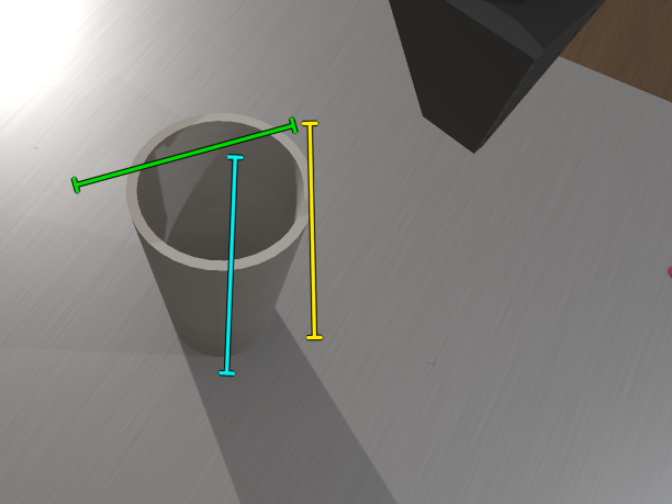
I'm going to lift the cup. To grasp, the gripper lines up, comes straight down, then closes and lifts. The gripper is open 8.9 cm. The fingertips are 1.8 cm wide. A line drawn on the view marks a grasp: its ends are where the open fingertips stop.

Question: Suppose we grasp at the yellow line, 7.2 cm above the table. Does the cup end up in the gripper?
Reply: No.
